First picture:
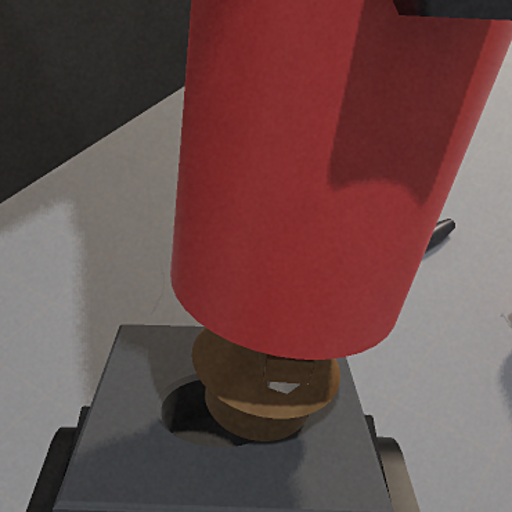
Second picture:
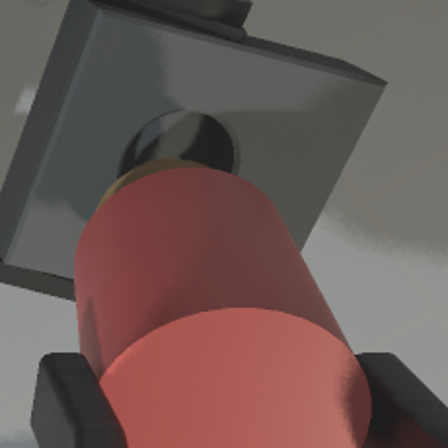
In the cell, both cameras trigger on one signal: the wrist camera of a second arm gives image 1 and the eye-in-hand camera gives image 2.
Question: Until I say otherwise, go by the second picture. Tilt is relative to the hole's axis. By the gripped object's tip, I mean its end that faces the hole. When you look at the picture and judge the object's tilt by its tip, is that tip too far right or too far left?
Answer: The tip is too far right.
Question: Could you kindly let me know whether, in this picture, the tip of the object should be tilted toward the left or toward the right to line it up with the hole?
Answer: The tip should be tilted toward the left.
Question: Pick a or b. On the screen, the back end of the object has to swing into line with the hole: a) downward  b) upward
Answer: b
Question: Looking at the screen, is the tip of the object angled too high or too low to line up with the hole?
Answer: Too high
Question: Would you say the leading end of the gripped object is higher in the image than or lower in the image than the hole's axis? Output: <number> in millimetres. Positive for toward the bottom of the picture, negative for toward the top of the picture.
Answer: 5.1
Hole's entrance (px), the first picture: (219, 405)
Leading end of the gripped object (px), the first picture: (256, 402)
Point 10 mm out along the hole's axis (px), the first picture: (220, 349)
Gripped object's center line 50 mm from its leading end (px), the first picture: (338, 49)
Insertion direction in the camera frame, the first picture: [-0.01, 0.89, 0.46]
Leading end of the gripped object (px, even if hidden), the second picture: (161, 202)
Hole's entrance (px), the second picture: (178, 168)
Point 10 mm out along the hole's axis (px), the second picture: (200, 188)
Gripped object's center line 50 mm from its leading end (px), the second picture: (207, 365)
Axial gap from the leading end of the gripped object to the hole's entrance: 1.7 mm
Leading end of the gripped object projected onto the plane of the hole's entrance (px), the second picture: (157, 198)
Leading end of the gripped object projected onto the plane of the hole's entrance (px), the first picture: (255, 411)
